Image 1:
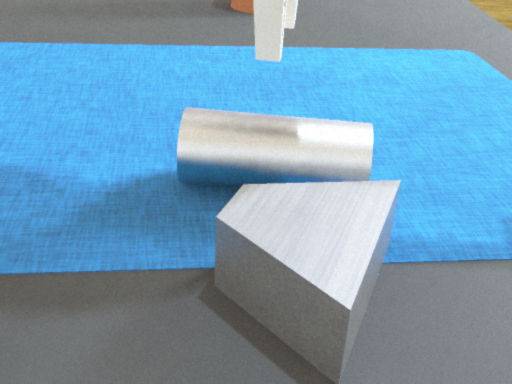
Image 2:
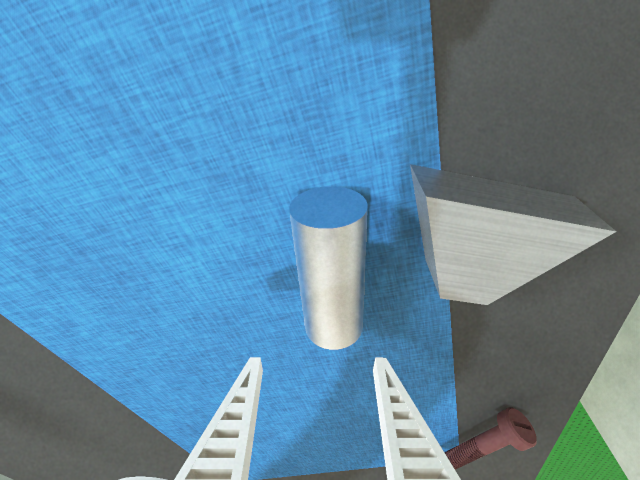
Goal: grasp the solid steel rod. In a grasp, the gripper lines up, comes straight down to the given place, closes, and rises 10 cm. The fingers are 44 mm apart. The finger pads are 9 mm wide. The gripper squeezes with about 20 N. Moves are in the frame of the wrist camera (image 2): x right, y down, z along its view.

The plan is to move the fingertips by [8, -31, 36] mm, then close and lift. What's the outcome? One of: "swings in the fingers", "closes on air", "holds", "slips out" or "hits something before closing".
holds

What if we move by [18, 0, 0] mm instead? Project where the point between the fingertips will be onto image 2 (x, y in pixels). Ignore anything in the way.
[363, 364]

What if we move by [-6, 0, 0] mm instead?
[302, 364]

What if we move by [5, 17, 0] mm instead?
[331, 408]
